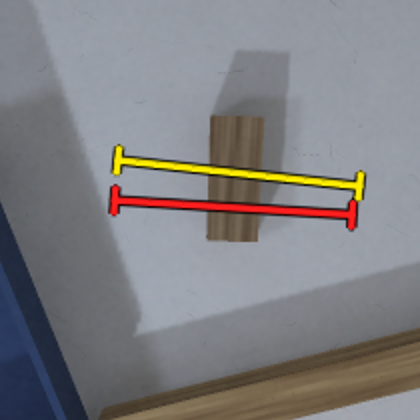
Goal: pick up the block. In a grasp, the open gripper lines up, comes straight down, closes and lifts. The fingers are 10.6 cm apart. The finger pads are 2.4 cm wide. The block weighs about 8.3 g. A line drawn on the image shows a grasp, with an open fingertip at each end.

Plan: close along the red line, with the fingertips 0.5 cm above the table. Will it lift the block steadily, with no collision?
Yes.
